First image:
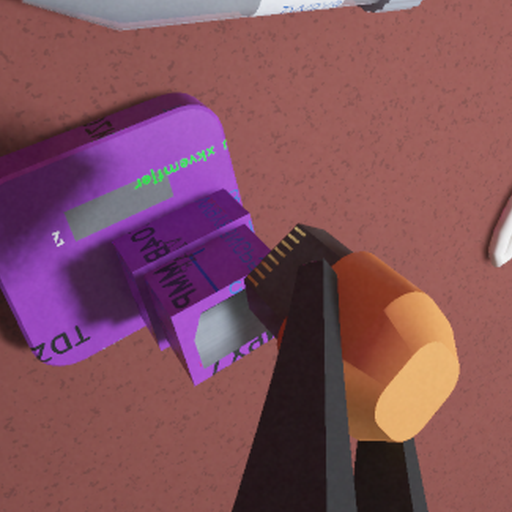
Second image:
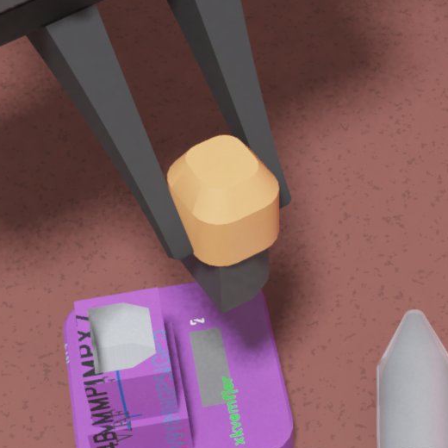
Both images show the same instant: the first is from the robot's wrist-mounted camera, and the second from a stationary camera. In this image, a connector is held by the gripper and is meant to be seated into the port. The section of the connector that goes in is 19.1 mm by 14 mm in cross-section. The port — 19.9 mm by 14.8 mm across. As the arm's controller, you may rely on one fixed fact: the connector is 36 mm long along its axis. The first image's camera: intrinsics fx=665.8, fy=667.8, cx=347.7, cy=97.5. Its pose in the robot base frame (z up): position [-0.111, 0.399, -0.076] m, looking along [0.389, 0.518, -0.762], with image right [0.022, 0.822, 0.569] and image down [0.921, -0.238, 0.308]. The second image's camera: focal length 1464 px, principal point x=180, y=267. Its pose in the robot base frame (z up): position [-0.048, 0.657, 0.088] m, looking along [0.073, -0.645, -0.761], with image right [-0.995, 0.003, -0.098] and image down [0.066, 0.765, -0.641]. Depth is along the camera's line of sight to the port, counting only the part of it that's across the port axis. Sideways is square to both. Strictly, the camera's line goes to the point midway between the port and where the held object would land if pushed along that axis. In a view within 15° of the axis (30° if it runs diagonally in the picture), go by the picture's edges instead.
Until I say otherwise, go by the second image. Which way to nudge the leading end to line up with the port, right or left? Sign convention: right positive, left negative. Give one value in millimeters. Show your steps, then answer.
Leading end at x=226, y=273, port at x=121, y=335
Gap along the axis ≈ 23.0 mm
Pushed straight in, it lands at x=233, y=335
Its miss has a component of 110.6 px right
Scale that way ≈ 4.2 px/mm
Offset = 110.6 / 4.2 = 26.3 mm
So: -26.3
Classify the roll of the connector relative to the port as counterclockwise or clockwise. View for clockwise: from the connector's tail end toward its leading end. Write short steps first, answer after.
Across its leading end, its midline runs from x=199, y=286 to x=252, y=260
Matched to the port, that would run from x=195, y=277 to x=257, y=269
So it's rolled about 22° counterclockwise
So: counterclockwise
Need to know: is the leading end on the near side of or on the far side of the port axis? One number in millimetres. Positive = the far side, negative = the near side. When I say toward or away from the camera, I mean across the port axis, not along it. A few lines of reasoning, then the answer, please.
The second image: leading end at x=226, y=273, port at x=121, y=335
The first image: leading end at x=290, y=271, port at x=237, y=321
Let g be the gap along the axis, d the offset away from the second image's camera, and s the offset to the right in the second image
s ≈ 26.3 mm
In the second image it looks 8.7 mm out along the axis: 0.62 g + 0.78 d - 0.05 s = 8.7
In the first image it looks -0.5 mm out along the axis: 0.71 g - 0.2 d - 0.68 s = -0.5
Solving: g = 23.0 mm, d = -5.4 mm
So: -5.4
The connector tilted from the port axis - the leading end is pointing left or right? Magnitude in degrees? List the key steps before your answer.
Leading end at x=226, y=273
30 mm back along its center line: x=222, y=181
If it were straight, that would be at x=215, y=181
The difference has a component of 6.7 px right
At about 4.78 px/mm, that's 6.7 / 4.78 = 1.4 mm
Its tail end leans asin(1.4 / 30) = 3° that way, so its leading end points left
So: left, 3°
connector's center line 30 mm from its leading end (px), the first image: x=392, y=367
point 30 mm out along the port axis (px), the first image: x=307, y=411
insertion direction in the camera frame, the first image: [-0.57, -0.31, 0.76]
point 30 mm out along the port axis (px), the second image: x=104, y=254
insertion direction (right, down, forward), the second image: [0.10, 0.64, 0.76]
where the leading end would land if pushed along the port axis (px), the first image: x=234, y=215
